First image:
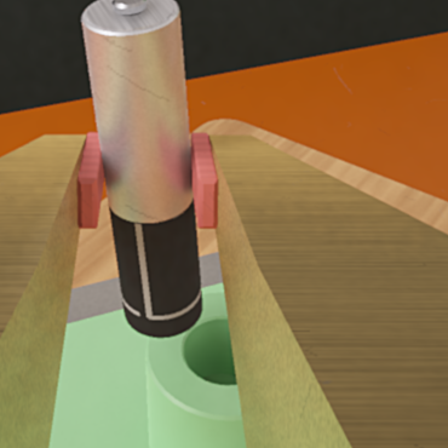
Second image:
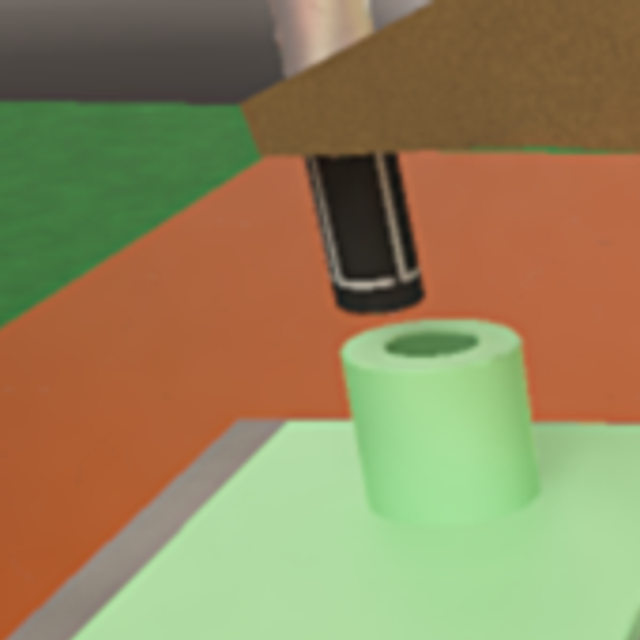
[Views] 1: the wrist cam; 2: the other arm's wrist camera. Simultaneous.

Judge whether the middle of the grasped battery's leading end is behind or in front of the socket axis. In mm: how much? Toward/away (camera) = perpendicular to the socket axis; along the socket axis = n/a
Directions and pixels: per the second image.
6.4 mm in front
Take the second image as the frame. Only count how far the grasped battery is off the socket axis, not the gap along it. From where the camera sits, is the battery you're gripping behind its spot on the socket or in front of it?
In front
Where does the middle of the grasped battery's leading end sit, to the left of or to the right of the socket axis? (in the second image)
left
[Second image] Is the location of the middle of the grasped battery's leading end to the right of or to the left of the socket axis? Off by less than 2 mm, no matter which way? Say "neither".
left
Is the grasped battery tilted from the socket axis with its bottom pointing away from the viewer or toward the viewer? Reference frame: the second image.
away
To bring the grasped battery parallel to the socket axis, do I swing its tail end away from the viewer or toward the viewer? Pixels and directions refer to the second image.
away
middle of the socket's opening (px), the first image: (225, 349)
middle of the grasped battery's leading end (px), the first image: (163, 309)
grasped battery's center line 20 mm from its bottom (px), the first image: (150, 188)
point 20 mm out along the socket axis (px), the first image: (227, 235)
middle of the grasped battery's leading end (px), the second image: (381, 302)
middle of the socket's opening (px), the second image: (431, 343)
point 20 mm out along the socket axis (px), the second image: (406, 181)
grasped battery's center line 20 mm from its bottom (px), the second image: (346, 135)
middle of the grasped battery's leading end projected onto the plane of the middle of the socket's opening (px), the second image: (390, 361)
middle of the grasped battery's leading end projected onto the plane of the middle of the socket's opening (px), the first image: (164, 348)
